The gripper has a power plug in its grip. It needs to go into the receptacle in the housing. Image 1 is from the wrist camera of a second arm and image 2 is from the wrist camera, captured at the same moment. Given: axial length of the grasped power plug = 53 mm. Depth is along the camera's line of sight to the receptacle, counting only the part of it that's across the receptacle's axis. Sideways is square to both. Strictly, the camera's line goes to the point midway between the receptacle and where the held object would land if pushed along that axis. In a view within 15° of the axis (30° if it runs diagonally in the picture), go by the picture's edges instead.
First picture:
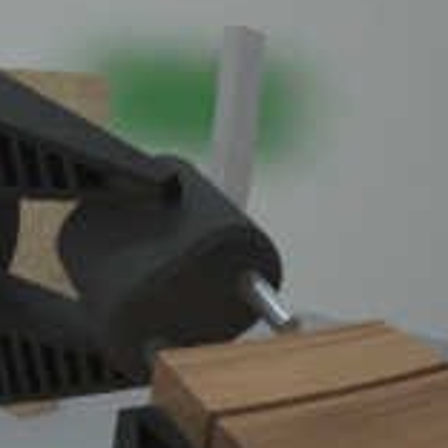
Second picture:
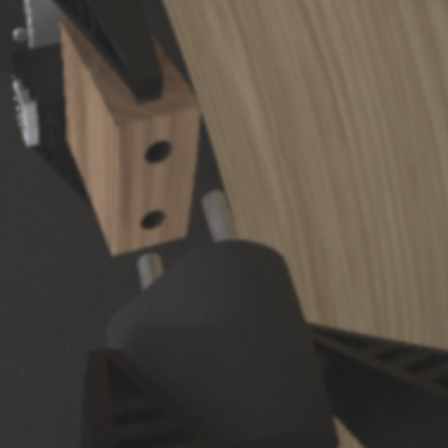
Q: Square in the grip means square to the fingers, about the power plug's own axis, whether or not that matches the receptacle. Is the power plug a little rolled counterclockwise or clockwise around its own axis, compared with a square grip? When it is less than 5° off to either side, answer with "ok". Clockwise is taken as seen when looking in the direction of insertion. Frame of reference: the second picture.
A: Clockwise
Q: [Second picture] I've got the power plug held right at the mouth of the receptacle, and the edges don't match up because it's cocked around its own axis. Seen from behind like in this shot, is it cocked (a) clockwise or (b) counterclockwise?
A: a
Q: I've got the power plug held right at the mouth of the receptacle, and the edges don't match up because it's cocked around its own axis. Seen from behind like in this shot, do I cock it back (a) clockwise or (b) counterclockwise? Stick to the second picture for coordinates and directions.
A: b
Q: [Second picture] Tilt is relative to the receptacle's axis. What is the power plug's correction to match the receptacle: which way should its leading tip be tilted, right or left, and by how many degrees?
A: Left, 9 degrees
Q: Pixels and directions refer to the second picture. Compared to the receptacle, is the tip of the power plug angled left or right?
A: Right.
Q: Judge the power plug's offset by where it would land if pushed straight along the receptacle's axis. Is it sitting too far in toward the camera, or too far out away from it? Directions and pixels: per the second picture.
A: Too far out away from it
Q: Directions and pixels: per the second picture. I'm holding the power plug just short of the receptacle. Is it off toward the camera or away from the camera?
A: It's off away from the camera.
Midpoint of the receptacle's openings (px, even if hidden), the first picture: (265, 390)
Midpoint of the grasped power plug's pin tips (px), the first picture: (240, 367)
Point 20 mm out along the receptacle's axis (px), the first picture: (209, 338)
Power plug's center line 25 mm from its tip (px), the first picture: (182, 288)
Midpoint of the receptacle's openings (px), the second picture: (155, 187)
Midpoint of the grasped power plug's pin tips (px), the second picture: (180, 229)
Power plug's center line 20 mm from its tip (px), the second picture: (198, 314)
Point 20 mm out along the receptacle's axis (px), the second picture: (191, 261)
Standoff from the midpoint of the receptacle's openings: 10.9 mm
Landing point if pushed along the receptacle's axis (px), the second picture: (161, 191)
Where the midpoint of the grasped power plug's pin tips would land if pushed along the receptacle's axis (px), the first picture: (273, 397)
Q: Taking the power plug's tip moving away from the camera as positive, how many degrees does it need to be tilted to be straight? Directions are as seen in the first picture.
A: -8°
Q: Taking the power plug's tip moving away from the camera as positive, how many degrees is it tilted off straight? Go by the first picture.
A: 8°
